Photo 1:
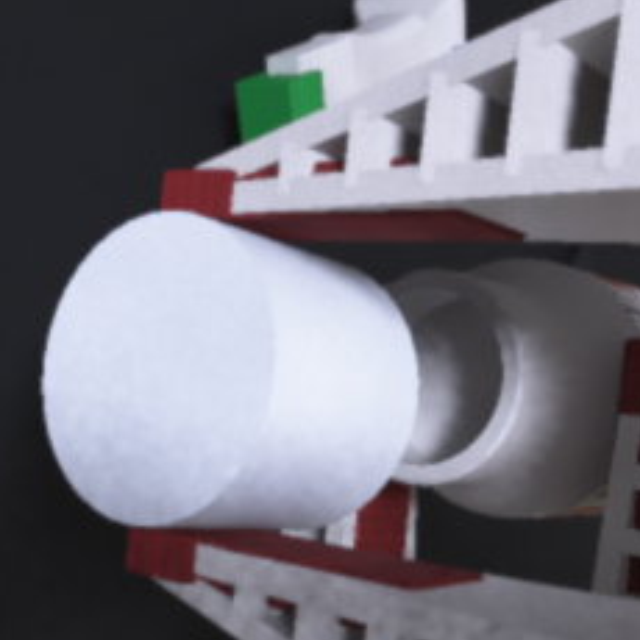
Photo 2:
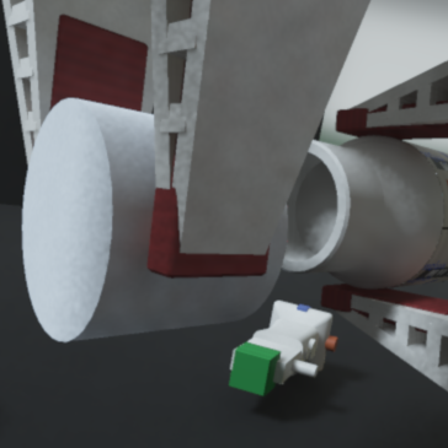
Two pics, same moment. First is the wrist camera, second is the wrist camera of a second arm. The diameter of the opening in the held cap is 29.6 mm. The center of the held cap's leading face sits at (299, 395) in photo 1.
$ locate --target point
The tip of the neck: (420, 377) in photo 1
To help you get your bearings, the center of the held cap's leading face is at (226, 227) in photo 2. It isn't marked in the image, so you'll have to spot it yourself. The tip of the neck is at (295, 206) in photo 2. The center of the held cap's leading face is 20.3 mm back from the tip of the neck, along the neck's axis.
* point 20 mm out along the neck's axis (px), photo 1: (334, 365)
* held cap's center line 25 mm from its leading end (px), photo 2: (75, 220)

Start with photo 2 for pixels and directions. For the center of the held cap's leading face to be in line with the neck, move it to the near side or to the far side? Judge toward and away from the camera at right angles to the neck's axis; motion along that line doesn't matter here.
far side

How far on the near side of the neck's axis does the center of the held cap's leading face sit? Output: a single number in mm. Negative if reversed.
4
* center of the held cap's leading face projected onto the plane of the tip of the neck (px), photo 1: (388, 403)
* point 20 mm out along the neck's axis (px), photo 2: (216, 199)
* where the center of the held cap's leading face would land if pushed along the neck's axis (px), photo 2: (306, 229)
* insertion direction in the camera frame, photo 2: [0.64, 0.01, 0.77]

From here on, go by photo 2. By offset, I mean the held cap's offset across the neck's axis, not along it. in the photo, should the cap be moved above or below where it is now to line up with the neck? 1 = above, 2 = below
1

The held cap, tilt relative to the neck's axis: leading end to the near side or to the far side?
near side

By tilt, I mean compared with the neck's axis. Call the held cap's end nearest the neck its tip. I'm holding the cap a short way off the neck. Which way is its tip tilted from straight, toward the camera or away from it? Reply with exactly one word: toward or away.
toward
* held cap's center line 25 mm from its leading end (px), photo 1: (161, 371)

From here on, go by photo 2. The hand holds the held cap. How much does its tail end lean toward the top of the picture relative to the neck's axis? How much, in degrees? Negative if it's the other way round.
0.4
